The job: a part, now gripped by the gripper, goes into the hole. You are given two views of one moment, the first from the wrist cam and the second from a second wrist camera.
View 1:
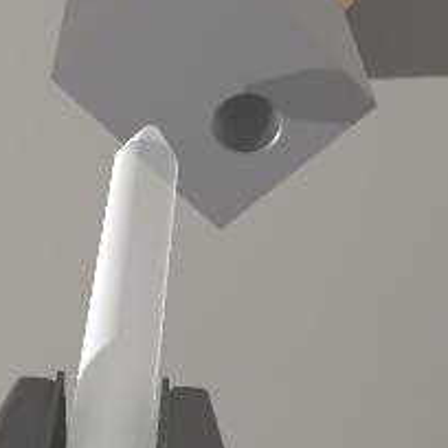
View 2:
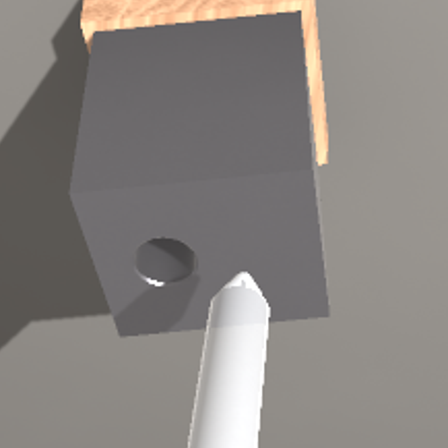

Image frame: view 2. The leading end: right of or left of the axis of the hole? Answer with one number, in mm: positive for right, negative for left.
+11.9
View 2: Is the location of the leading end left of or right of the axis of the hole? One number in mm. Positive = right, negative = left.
+11.9
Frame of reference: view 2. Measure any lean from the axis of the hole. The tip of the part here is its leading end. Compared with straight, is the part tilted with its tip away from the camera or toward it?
It's tilted with its tip away from the camera.
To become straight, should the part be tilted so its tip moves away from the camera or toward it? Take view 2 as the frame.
It should be tilted so its tip moves toward the camera.
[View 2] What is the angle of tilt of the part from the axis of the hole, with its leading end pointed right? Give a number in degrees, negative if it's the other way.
+5.1
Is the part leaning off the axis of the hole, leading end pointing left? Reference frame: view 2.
no
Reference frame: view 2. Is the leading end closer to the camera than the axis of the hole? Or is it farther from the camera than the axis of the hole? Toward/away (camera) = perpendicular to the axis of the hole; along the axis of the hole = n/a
closer
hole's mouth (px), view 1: (247, 124)
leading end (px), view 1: (150, 131)
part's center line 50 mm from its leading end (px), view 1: (112, 420)
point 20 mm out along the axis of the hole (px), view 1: (256, 193)
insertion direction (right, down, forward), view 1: [-0.07, -0.55, 0.83]
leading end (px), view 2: (243, 277)
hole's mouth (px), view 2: (165, 262)
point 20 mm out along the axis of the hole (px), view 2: (159, 358)
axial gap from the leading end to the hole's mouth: 11.9 mm
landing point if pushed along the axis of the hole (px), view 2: (243, 222)
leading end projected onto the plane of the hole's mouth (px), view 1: (151, 93)
